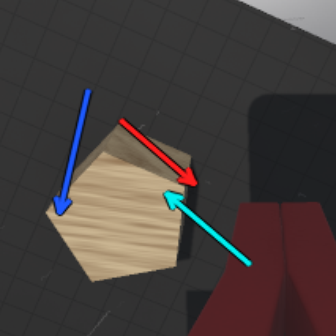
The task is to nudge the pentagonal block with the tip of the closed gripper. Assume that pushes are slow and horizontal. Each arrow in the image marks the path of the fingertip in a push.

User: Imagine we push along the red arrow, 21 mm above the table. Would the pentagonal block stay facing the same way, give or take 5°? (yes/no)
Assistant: no
